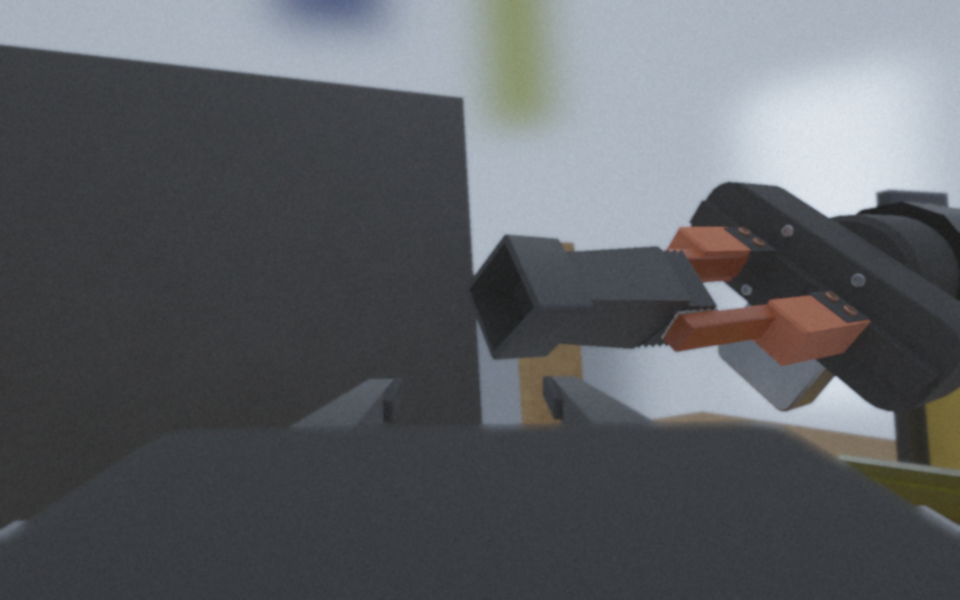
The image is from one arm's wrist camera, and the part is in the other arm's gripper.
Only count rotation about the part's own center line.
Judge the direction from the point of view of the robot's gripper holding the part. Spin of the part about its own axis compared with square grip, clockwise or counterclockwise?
counterclockwise
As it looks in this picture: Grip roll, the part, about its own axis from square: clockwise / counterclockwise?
clockwise
